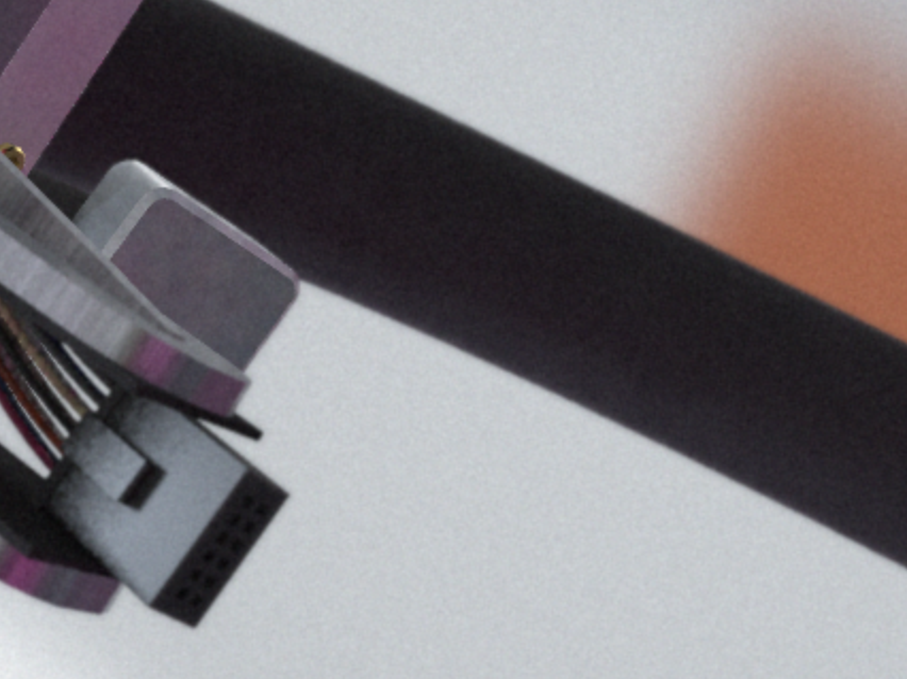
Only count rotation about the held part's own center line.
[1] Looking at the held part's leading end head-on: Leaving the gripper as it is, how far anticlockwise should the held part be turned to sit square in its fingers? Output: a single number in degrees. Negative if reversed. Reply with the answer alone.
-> 5
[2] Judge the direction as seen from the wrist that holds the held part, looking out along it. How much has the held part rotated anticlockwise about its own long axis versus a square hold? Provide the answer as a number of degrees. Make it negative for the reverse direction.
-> 5
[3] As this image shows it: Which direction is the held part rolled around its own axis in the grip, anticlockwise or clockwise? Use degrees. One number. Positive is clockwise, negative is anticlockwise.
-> 5
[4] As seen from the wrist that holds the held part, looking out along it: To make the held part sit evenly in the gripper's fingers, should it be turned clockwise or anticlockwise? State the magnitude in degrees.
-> clockwise, 5°
